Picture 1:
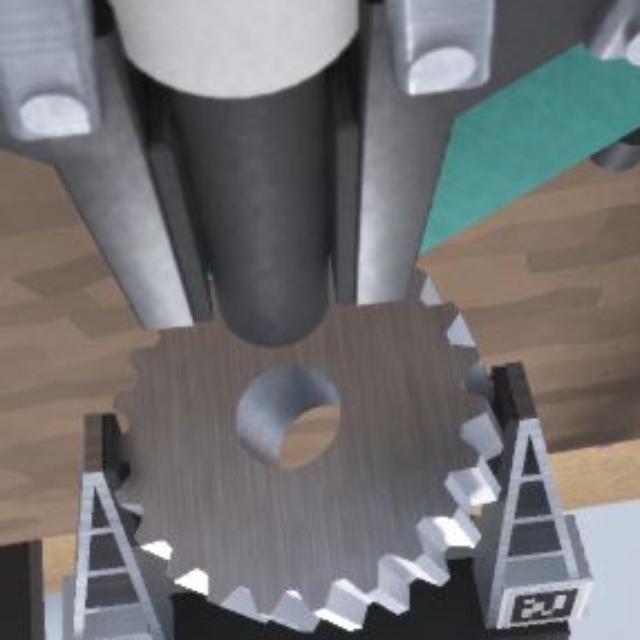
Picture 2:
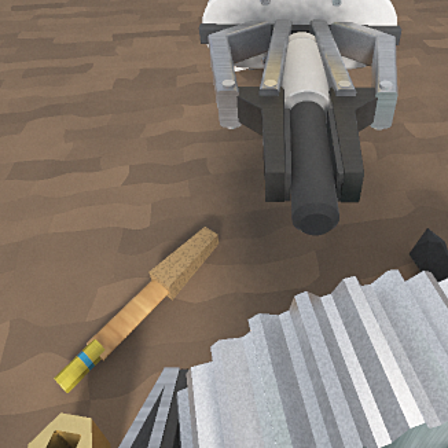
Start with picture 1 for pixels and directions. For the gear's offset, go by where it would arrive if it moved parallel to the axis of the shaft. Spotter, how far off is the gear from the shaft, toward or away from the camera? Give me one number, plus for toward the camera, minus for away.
+1.2 mm

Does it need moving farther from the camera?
Yes.

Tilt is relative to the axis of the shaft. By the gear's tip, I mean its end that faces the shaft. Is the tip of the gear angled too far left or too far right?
Too far left

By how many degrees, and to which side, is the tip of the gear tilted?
16° to the left

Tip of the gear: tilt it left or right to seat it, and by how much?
Right by 16°
